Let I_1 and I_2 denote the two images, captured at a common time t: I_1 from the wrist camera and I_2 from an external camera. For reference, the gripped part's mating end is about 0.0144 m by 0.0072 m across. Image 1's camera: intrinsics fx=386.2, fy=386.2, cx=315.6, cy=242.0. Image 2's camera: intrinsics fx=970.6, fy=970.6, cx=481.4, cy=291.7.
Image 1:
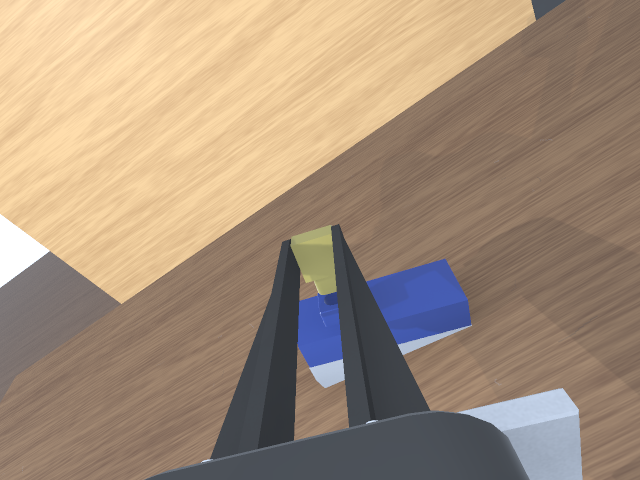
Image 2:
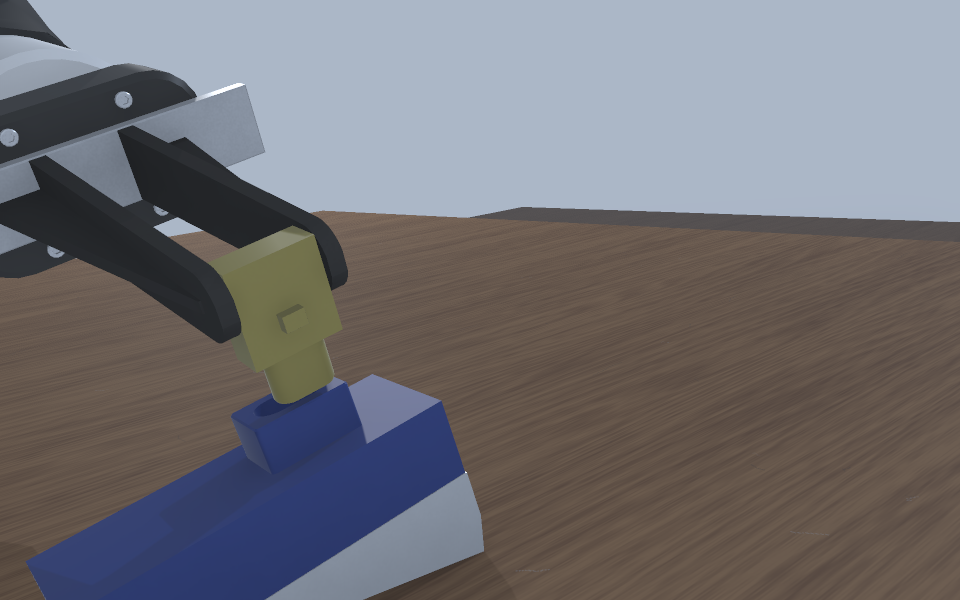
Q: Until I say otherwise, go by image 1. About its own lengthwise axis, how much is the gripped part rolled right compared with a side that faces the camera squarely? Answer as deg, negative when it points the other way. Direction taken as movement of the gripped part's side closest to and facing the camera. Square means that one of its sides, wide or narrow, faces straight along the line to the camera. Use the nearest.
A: -9
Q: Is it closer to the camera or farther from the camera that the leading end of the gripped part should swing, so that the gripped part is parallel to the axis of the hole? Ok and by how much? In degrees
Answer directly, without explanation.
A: farther, 8°
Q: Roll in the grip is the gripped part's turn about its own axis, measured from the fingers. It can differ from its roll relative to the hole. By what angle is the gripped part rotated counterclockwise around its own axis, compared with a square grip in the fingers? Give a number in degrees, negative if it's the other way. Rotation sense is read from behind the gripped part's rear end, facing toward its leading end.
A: 0
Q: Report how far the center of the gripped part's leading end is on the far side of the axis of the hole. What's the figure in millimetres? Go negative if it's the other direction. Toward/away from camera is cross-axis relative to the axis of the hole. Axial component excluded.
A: 5.1
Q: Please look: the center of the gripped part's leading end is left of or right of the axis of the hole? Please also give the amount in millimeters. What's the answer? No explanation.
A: left, 2.1 mm
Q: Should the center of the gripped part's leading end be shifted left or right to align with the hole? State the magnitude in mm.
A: right, 2.1 mm
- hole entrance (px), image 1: [339, 296]
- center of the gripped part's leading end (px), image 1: [331, 289]
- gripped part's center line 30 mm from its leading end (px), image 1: [313, 241]
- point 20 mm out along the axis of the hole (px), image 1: [327, 268]
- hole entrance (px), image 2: [288, 398]
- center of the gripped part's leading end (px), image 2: [305, 387]
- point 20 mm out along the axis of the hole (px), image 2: [256, 317]
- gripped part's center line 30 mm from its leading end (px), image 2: [264, 265]
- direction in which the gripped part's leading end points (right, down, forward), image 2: [0.20, 0.88, 0.43]
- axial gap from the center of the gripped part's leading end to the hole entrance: 2.2 mm
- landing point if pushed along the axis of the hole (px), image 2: [308, 396]
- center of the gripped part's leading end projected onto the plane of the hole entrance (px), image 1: [332, 292]
